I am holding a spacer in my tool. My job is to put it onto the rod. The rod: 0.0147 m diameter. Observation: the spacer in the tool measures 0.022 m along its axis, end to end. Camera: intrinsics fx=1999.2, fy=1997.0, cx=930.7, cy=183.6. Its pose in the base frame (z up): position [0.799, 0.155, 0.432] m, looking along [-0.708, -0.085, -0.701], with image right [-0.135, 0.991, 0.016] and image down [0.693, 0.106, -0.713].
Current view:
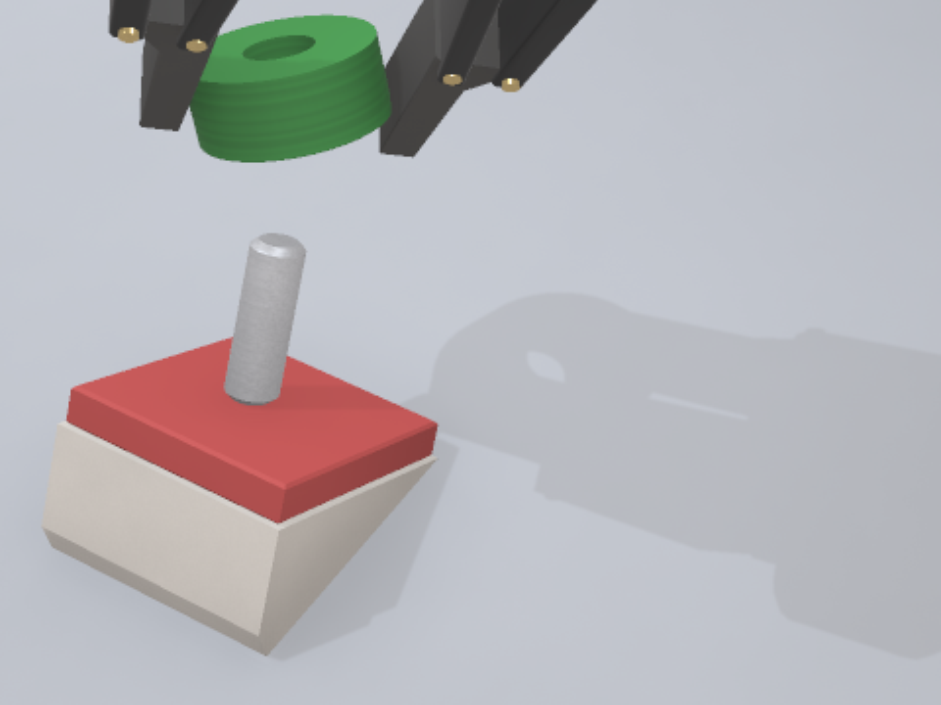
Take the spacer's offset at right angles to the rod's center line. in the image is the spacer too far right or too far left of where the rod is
too far left

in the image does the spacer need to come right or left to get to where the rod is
right

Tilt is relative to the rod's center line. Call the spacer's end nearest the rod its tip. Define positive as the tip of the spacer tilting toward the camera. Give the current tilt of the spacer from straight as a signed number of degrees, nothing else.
-4

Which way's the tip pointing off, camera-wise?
Away from the camera.

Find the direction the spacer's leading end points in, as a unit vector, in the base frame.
[0.33, 0.14, -0.93]

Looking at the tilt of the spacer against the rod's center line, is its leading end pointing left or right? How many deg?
right, 21°

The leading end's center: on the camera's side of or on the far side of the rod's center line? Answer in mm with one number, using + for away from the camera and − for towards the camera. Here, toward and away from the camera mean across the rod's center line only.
-2

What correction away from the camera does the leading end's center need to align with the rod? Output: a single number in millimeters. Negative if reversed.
2

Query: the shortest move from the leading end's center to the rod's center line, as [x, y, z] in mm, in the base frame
[-2.1, 0.1, -1.3]

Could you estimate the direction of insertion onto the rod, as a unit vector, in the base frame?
[0.50, -0.17, -0.85]
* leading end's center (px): [297, 124]
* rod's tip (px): [279, 240]
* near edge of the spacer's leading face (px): [293, 159]
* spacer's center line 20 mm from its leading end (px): [280, 53]
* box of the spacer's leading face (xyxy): [199, 89, 392, 162]
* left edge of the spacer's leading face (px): [199, 139]
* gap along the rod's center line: 34 mm
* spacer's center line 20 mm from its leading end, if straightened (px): [310, 52]
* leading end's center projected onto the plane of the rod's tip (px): [275, 242]
